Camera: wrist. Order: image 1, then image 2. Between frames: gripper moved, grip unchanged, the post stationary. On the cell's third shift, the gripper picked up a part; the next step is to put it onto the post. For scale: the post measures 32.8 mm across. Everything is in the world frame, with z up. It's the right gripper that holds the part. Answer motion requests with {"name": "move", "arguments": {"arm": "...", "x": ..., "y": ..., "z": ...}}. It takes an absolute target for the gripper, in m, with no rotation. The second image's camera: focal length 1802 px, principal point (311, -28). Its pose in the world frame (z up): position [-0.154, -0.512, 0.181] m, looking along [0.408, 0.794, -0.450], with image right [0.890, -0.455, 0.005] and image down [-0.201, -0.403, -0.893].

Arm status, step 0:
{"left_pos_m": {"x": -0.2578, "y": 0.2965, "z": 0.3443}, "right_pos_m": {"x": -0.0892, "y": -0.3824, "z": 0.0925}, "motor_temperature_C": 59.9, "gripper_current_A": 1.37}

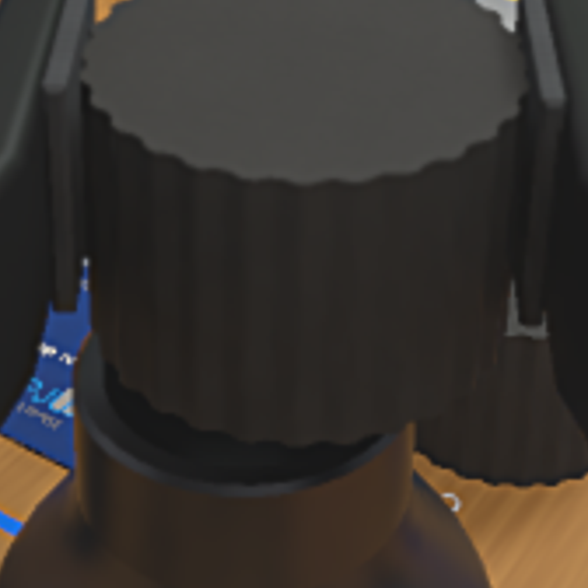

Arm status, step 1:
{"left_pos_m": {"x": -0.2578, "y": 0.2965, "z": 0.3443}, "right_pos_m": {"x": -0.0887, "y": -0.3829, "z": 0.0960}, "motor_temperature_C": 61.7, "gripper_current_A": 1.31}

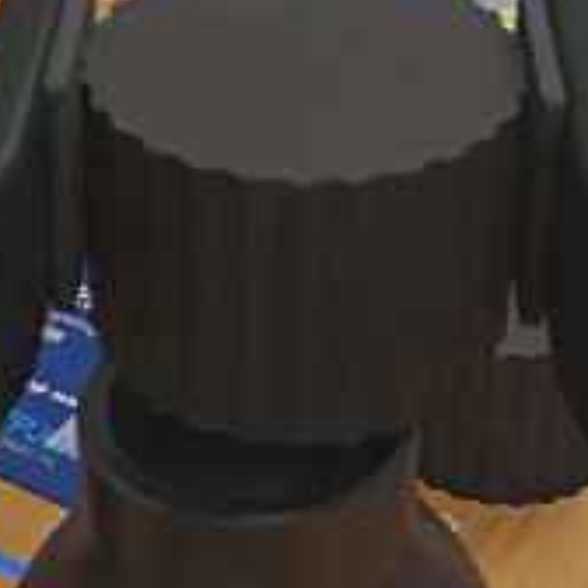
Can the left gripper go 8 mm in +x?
{"name": "move", "arguments": {"arm": "left", "x": -0.2498, "y": 0.2965, "z": 0.3443}}

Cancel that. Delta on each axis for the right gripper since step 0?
{"x": 0.0005, "y": -0.0005, "z": 0.0035}

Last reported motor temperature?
61.7 C
